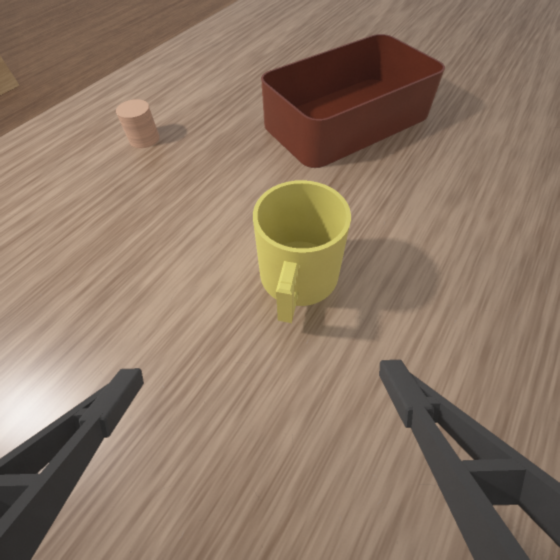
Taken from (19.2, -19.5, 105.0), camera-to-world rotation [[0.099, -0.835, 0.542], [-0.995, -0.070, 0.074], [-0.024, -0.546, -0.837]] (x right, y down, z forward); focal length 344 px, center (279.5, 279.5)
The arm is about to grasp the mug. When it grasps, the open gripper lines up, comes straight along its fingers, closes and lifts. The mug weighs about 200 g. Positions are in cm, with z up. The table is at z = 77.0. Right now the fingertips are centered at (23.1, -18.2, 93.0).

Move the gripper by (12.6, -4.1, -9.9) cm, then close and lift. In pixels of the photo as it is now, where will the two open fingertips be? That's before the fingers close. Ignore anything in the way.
(288, 262) and (395, 258)

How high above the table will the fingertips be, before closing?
6.1 cm

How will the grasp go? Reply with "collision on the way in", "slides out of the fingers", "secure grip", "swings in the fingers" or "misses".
collision on the way in

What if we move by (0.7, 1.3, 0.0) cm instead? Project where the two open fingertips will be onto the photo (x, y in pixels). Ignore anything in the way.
(115, 353) and (341, 345)

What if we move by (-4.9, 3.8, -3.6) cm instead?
(36, 526) and (260, 519)
